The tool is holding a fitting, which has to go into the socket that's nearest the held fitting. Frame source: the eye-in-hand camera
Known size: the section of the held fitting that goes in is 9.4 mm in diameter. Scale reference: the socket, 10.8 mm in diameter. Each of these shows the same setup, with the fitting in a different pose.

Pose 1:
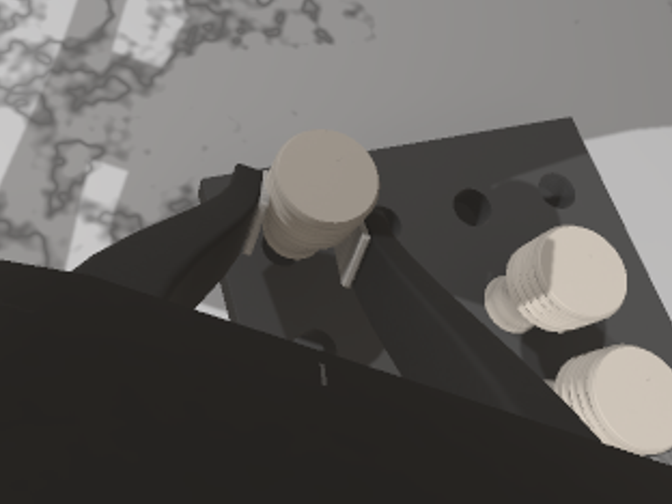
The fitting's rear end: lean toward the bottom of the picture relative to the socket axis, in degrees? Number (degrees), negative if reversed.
0

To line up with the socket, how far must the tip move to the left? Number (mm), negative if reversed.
0

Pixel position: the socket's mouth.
(283, 245)

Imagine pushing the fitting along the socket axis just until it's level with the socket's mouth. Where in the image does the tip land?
(283, 245)

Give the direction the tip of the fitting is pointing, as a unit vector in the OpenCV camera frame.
[-0.16, 0.40, 0.90]

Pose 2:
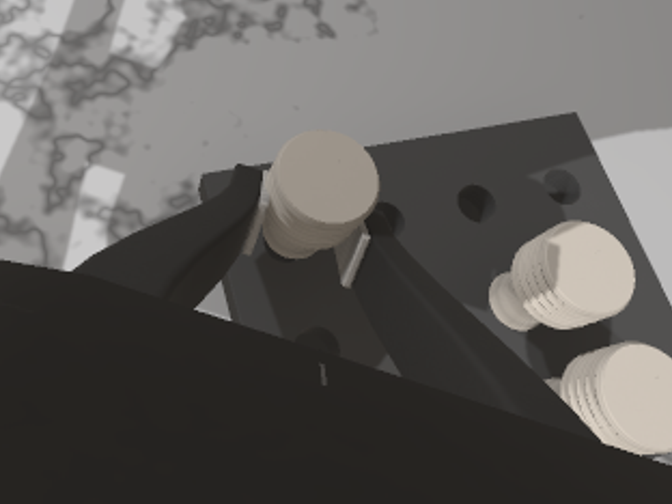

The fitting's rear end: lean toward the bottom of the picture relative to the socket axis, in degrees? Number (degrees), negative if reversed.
0

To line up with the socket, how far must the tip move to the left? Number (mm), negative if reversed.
0

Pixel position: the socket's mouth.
(285, 241)

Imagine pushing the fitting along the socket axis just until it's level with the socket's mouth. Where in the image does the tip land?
(285, 241)

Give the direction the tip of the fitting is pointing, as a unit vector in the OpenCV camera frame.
[-0.16, 0.39, 0.90]

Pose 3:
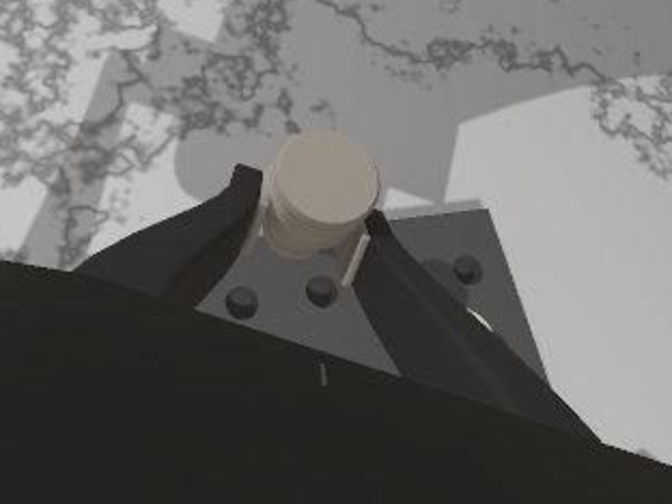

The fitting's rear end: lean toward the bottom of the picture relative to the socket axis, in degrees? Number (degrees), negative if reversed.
0

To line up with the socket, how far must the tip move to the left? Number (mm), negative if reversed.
1

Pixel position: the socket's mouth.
(242, 303)

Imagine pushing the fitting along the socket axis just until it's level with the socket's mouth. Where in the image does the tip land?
(245, 298)

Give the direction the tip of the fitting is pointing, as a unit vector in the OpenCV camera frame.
[-0.16, 0.39, 0.90]

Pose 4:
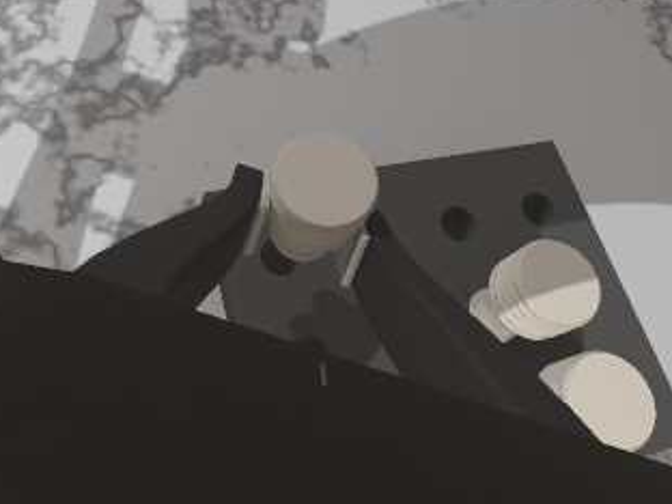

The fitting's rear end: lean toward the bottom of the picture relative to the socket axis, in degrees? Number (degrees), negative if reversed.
2

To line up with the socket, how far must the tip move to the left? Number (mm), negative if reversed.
1

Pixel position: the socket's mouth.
(280, 255)

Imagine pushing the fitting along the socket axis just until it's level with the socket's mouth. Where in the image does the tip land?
(283, 261)

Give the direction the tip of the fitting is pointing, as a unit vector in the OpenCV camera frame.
[-0.08, 0.39, 0.91]
